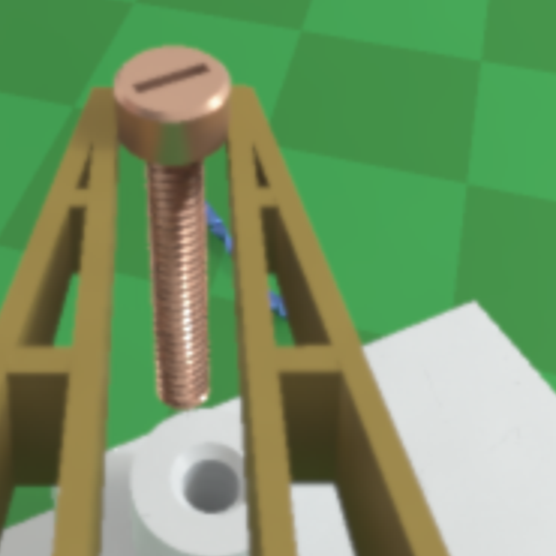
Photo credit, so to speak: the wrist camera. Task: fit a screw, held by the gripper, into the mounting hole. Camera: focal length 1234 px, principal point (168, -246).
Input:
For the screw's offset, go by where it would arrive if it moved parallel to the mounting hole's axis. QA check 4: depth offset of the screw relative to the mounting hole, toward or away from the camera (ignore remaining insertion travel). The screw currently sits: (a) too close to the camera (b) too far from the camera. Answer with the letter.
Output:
b
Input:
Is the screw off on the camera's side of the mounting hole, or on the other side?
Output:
the other side
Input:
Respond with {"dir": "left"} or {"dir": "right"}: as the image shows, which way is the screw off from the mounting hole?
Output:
{"dir": "left"}
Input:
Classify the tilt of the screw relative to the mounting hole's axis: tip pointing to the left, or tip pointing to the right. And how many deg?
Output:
1° right
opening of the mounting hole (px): (210, 478)
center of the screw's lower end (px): (182, 388)
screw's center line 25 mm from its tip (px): (178, 258)
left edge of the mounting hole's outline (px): (181, 477)
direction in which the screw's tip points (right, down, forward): [0.03, 0.92, 0.38]
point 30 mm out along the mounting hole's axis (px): (212, 329)
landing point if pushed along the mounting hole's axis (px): (183, 466)
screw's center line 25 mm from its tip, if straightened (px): (182, 257)
